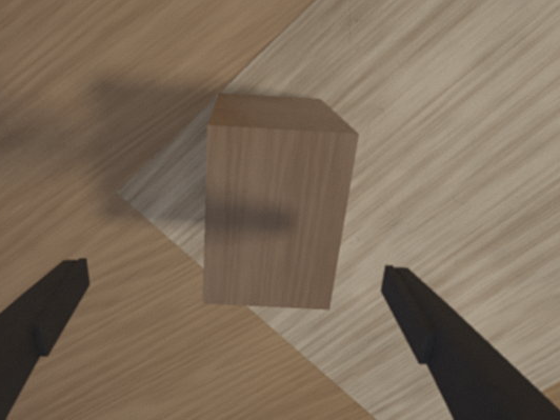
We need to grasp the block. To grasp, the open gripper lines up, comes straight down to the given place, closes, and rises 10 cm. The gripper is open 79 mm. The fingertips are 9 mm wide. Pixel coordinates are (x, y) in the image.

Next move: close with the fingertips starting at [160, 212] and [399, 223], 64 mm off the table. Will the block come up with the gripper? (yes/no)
no
